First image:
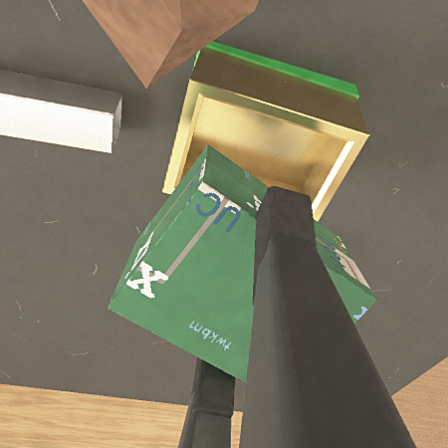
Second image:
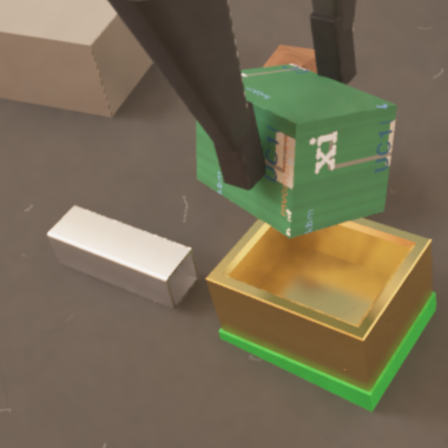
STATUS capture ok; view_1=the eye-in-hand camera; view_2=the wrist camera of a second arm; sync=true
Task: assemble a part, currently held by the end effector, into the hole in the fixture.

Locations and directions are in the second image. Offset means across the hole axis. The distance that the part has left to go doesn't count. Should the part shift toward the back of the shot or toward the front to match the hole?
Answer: Toward the back

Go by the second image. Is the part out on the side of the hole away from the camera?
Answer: No

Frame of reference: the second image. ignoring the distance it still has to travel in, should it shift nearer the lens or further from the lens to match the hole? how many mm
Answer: further from the lens, 2 mm

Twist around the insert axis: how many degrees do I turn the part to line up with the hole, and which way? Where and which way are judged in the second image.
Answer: 20°, counterclockwise

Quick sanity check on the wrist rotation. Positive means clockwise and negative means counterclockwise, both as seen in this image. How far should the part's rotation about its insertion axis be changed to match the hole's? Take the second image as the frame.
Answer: -20°

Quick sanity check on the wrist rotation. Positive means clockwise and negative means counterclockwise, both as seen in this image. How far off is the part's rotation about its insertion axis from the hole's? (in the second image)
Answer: 20°

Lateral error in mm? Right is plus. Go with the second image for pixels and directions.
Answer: -7 mm

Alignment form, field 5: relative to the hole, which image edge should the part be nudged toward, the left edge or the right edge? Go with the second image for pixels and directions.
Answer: Right edge

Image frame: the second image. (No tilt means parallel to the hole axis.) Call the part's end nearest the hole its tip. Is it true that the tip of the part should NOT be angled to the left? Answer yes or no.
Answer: yes

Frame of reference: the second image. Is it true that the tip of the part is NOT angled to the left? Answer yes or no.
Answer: no

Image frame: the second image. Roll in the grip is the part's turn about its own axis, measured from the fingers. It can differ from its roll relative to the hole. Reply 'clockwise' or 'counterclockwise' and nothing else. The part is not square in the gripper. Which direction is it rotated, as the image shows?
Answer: clockwise

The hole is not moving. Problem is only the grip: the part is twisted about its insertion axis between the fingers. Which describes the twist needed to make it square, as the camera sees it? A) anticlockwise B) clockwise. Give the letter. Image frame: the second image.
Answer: A

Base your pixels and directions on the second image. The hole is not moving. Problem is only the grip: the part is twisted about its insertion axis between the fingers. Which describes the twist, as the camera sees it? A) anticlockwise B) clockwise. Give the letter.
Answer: B

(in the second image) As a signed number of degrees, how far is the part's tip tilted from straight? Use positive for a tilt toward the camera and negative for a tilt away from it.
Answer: +17°
